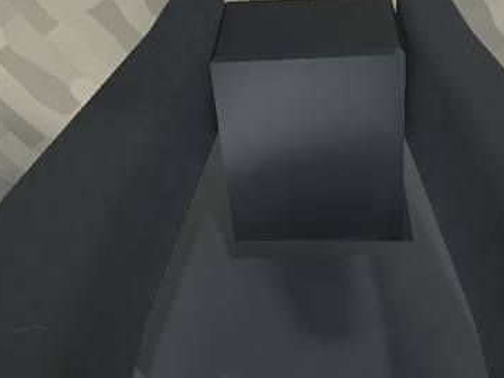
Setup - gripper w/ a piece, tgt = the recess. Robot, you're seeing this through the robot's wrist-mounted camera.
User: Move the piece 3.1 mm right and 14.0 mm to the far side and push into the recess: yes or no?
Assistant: No. Swing the piece's tail end 3 degrees right, pivoting on its leading end. Then make that move, and push it straight in.
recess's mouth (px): (332, 201)
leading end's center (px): (318, 200)
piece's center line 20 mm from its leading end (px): (313, 121)
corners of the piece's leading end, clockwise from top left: (248, 170), (387, 164), (398, 234), (239, 241)
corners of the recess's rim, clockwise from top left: (261, 167), (401, 168), (414, 241), (252, 240)
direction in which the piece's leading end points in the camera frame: [0.05, 0.88, 0.47]
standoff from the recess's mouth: 12.3 mm
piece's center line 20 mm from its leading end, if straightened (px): (318, 119)
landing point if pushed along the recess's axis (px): (317, 245)
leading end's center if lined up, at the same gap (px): (333, 159)
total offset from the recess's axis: 14.3 mm
